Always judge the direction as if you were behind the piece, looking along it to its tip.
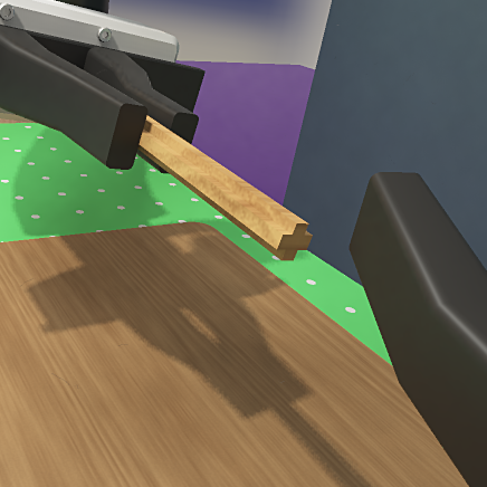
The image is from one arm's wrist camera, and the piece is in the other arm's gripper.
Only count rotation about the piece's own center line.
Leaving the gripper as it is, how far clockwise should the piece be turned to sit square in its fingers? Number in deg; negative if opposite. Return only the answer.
0
